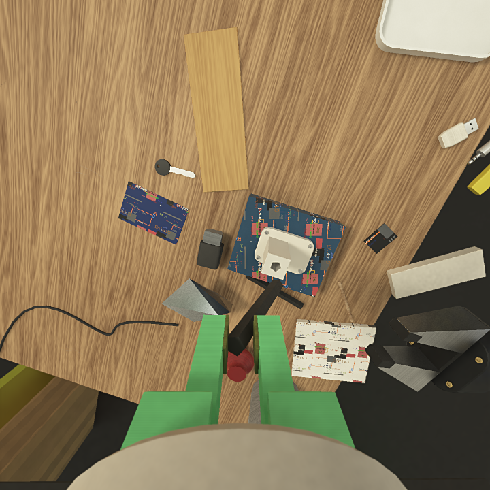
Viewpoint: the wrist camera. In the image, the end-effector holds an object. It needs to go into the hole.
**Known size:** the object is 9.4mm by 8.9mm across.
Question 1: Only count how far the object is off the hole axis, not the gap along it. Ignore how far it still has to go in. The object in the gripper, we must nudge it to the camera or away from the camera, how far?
Away from the camera, 3.5 mm.
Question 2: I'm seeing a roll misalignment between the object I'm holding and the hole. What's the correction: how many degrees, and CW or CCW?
15° CW
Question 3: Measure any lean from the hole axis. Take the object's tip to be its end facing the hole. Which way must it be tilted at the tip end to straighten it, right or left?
left
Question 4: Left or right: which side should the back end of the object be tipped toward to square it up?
Right
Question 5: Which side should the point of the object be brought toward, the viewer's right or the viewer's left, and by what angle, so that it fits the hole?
The viewer's left, 12°
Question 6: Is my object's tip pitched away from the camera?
Yes.
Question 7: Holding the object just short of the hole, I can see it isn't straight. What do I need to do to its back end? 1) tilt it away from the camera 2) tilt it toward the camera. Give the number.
1
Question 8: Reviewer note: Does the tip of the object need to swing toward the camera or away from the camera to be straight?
The tip needs to swing 9° toward the camera.
